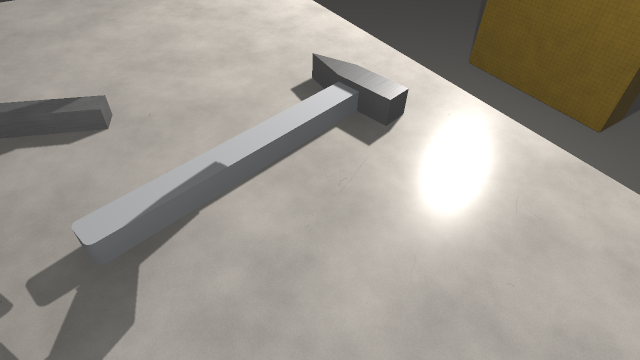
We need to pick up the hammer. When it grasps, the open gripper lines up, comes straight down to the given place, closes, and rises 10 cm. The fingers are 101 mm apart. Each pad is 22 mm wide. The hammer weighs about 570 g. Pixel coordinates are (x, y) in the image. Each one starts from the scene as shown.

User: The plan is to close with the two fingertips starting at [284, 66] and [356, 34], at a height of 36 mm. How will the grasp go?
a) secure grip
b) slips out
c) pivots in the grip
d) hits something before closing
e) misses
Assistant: e

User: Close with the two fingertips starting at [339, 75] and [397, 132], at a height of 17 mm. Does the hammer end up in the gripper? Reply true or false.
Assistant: false

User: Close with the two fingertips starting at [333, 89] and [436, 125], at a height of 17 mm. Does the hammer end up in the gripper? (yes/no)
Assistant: no
